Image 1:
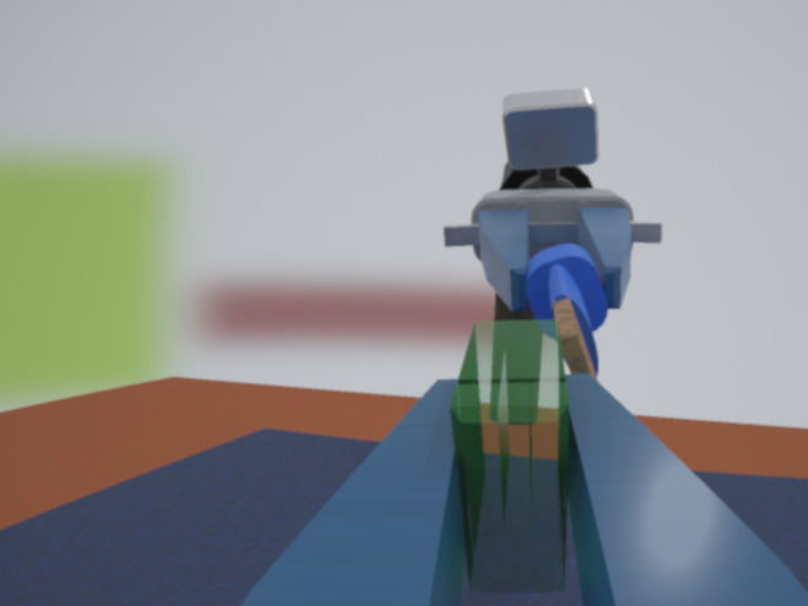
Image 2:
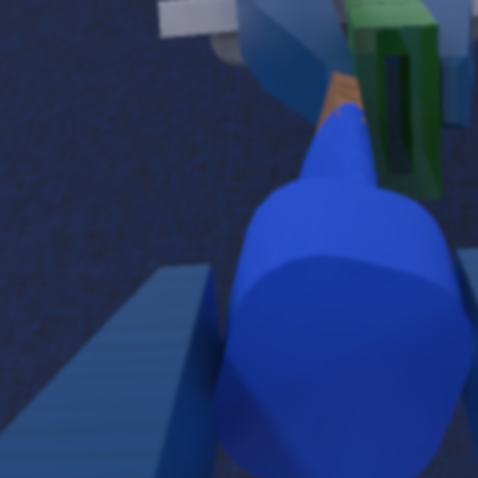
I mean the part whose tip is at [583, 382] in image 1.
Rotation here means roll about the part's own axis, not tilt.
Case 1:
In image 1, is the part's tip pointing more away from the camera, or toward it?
Toward

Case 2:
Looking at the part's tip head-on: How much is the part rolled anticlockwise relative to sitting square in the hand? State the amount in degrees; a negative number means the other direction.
19

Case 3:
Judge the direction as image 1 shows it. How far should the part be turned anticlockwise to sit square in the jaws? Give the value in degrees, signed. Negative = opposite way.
-19

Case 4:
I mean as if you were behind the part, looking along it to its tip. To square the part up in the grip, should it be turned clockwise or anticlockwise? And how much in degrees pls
19 degrees anticlockwise
